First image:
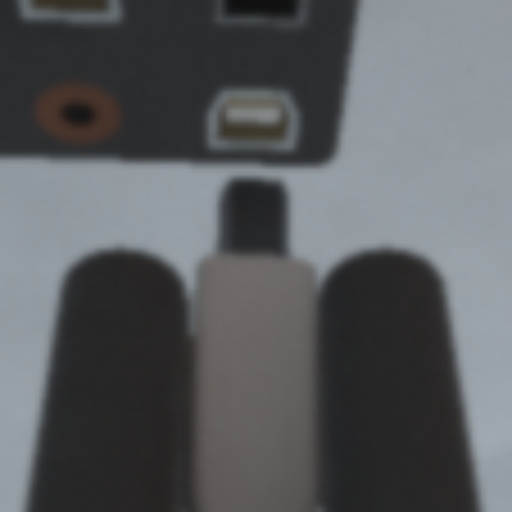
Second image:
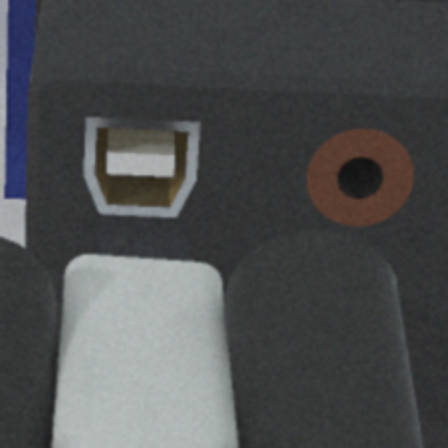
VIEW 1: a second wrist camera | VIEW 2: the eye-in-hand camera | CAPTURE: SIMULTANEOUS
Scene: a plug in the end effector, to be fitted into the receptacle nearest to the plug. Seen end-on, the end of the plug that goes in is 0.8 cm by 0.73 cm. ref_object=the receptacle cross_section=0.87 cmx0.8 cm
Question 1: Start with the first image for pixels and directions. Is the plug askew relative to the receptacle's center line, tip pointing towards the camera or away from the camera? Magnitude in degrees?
towards, 2°
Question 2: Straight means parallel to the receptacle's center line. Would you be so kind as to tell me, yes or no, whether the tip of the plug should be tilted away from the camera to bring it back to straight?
Yes
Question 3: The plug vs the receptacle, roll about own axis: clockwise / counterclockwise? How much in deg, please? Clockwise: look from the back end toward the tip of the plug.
clockwise, 2°
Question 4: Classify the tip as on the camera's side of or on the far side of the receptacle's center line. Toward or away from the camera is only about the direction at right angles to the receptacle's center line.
camera's side
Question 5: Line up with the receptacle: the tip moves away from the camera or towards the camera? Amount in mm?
away, 2.0 mm
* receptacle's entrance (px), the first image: (253, 119)
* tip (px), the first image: (254, 196)
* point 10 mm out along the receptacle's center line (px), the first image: (253, 183)
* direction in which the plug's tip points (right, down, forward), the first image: [0.01, -0.81, 0.59]
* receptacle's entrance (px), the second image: (140, 168)
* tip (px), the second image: (139, 252)
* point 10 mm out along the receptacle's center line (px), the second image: (140, 214)
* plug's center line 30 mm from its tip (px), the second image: (141, 430)
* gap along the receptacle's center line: 13.5 mm
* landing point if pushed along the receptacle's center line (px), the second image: (139, 187)
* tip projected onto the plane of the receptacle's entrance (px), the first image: (254, 108)
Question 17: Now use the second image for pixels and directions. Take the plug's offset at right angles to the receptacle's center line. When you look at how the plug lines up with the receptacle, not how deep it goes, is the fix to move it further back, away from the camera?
No
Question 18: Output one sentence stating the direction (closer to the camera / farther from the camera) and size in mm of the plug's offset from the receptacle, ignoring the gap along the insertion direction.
The plug is 2.0 mm farther from the camera.
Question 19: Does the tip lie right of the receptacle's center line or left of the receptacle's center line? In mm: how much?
left, 0.1 mm
